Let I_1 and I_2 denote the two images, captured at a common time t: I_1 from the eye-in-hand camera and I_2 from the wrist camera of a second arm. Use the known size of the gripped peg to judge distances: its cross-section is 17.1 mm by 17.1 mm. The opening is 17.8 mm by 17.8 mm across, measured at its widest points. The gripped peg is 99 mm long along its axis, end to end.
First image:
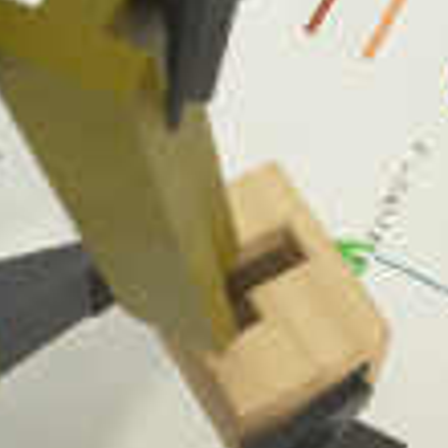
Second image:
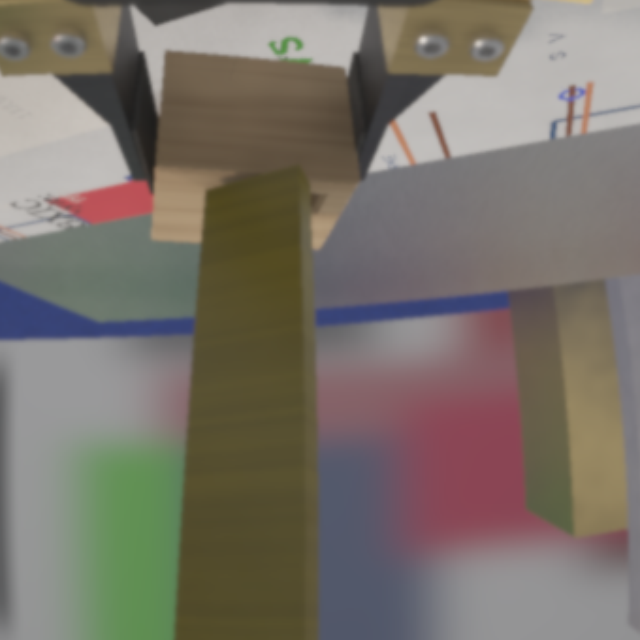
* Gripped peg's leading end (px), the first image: x=197, y=288
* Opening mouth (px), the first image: x=249, y=263
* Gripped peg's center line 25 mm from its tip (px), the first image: x=179, y=239
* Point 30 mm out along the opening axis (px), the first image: x=254, y=175
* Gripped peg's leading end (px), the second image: x=270, y=206
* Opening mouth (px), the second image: x=264, y=216
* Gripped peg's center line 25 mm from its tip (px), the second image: x=269, y=335
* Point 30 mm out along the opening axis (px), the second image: x=269, y=370
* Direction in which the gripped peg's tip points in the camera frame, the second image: [0.03, -0.79, 0.61]
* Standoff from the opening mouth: 3.3 mm
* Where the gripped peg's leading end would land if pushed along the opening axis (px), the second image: x=270, y=189
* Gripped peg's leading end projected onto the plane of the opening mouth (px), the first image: x=197, y=296
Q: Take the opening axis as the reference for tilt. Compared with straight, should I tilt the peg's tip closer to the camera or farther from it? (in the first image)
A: Closer to the camera.
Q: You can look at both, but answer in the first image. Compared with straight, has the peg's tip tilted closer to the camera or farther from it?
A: Farther from the camera.
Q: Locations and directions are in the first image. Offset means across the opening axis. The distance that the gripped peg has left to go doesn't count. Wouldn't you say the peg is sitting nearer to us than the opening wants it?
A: Yes
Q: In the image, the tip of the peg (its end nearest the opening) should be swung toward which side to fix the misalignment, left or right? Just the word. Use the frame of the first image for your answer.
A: left
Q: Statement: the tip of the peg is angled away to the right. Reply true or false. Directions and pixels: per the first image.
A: true
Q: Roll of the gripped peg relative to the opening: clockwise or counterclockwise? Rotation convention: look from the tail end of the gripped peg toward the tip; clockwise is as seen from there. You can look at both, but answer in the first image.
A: Counterclockwise
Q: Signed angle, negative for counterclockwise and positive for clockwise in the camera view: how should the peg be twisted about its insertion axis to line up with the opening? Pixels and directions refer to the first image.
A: 33.4°
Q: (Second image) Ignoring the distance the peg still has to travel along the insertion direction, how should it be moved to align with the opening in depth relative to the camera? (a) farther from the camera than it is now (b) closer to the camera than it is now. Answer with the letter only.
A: a
